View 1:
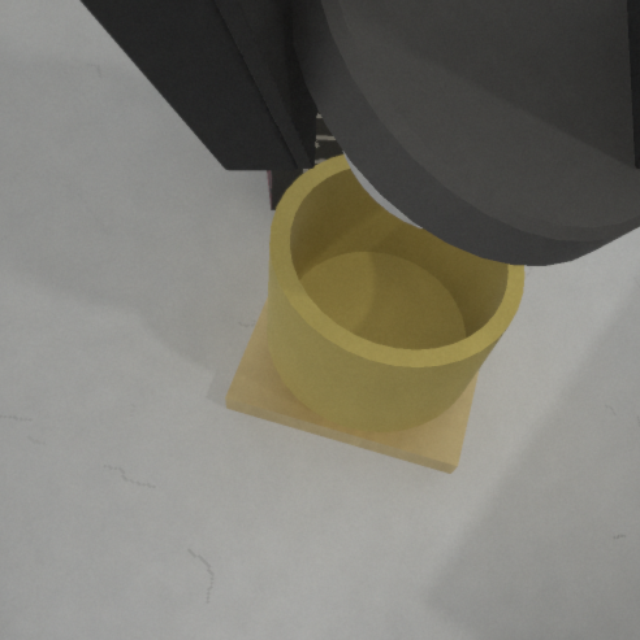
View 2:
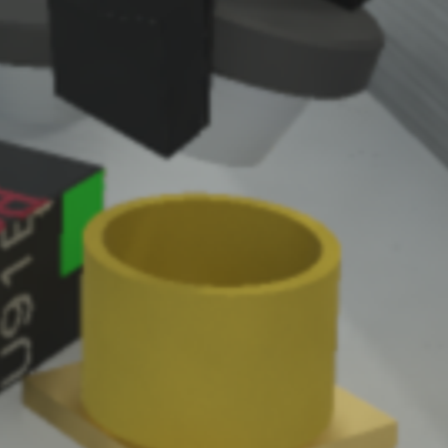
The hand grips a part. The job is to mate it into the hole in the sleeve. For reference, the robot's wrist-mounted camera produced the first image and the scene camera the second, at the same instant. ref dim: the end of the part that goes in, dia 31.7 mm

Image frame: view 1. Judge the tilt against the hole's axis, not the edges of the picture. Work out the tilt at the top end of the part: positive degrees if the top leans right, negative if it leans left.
+16.0°
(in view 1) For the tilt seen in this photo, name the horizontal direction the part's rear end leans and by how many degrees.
Right, 16.0°
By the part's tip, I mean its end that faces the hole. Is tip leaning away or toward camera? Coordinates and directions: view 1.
away
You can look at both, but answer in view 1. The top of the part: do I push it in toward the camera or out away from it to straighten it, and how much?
Out away from the camera, 8.5 degrees
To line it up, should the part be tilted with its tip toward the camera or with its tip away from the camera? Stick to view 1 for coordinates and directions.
Tilt it 8.5° with its tip toward the camera.
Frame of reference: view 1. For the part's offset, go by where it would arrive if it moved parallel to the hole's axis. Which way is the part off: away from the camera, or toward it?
away
